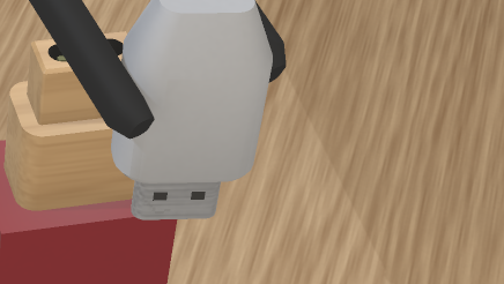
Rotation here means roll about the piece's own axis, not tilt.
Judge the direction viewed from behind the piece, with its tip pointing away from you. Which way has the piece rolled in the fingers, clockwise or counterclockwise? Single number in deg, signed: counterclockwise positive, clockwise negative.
-28
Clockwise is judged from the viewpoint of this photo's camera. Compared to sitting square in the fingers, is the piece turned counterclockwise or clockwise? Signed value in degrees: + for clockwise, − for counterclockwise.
28
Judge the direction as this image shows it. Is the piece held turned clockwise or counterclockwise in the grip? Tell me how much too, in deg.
28° clockwise
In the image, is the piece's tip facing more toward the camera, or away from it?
away
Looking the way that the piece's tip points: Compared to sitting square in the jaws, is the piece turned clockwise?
yes
